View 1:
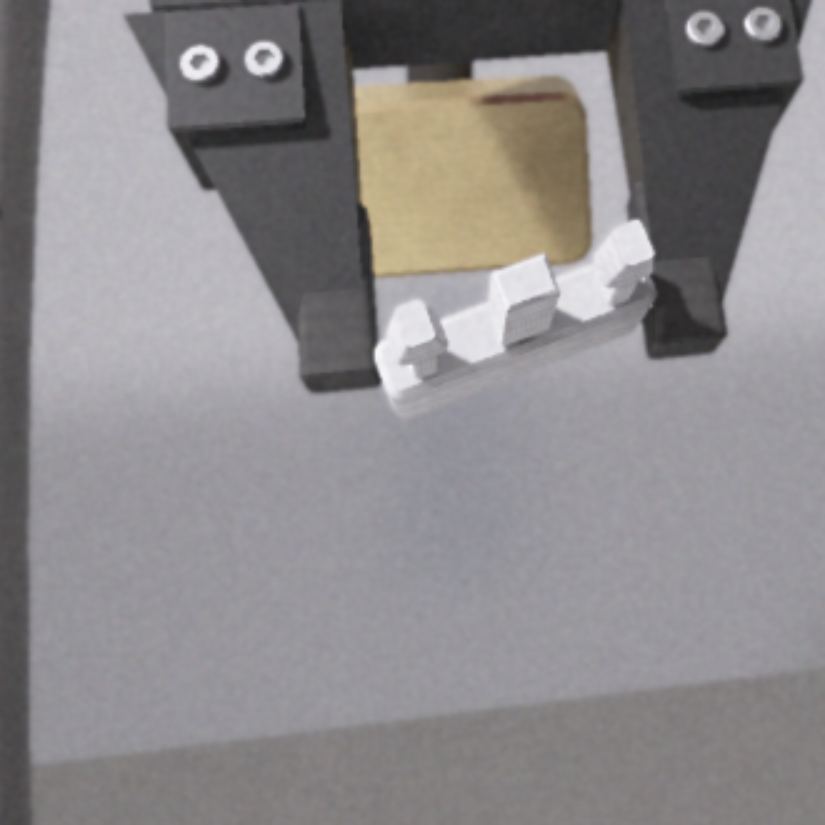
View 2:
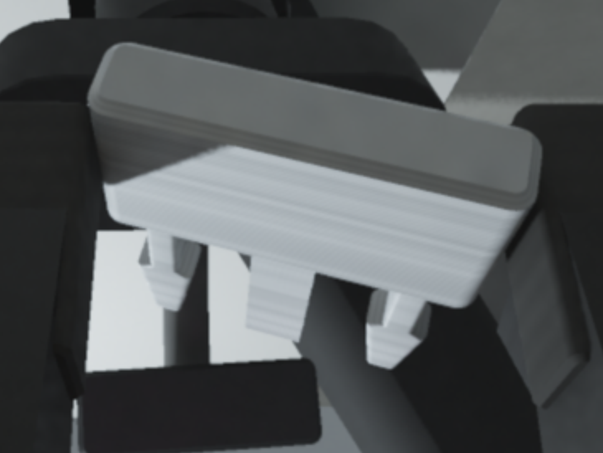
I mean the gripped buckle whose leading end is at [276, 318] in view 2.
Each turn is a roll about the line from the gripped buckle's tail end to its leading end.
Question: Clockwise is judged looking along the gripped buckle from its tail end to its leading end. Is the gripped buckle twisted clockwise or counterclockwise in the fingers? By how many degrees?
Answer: 15.2 degrees clockwise
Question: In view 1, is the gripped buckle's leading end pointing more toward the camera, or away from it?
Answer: toward
